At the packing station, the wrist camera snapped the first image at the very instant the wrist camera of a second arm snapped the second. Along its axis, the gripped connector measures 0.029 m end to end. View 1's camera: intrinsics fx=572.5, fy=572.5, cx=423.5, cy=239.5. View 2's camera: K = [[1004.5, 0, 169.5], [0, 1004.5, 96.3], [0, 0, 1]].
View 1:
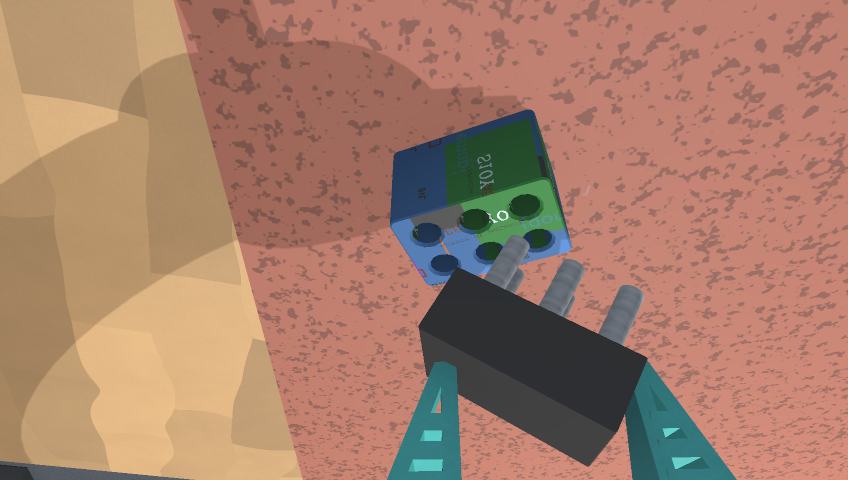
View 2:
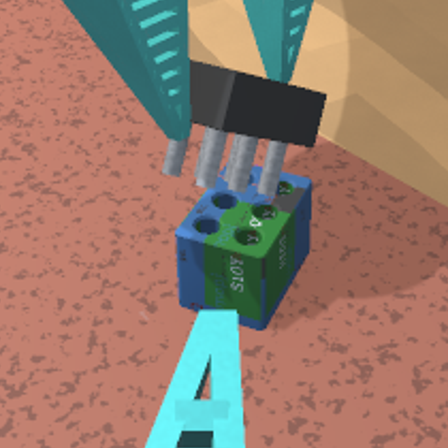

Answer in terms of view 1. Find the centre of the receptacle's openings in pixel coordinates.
[482, 238]
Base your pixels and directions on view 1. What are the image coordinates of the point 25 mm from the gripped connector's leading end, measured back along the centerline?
[516, 382]
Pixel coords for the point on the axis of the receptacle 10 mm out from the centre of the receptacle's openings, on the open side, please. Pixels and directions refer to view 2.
[245, 175]
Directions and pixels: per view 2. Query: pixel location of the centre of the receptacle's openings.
[245, 204]
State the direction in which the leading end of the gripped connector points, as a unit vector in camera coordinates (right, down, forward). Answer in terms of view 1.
[0.52, -0.73, 0.45]
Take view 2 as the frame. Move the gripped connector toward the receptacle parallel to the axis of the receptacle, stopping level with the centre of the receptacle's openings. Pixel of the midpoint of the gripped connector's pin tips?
[220, 242]
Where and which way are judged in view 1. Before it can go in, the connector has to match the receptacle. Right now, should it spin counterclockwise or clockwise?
counterclockwise
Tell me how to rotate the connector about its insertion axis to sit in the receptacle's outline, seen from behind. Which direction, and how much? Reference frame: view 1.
Counterclockwise, 21 degrees
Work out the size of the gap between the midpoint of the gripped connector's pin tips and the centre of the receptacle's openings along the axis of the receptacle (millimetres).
18.8 mm
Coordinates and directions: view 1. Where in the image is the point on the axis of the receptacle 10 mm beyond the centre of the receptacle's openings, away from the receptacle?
[485, 270]
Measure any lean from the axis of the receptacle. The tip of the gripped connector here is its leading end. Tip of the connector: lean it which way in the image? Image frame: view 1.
Left
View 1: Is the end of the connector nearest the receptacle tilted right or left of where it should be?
right
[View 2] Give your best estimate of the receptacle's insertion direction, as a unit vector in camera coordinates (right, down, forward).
[0.04, 0.86, 0.51]
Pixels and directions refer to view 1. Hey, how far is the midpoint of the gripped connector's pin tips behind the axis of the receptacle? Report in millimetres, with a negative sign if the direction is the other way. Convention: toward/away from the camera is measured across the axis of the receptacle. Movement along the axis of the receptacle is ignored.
-2.9
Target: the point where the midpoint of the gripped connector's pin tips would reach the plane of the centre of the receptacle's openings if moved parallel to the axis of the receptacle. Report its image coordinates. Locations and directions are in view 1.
[554, 218]
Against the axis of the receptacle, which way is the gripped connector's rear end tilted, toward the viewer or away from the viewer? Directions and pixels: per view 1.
Away
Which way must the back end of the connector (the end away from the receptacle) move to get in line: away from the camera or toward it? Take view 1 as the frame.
Toward it
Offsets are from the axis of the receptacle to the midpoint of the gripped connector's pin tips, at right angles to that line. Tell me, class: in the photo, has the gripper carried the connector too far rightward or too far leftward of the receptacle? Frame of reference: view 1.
It has carried it too far rightward.
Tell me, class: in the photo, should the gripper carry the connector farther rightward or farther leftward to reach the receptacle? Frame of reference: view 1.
It should carry it farther leftward.
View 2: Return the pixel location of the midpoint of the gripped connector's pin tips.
[219, 184]
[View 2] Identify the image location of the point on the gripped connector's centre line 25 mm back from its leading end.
[242, 89]
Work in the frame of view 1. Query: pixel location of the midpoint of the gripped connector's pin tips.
[569, 281]
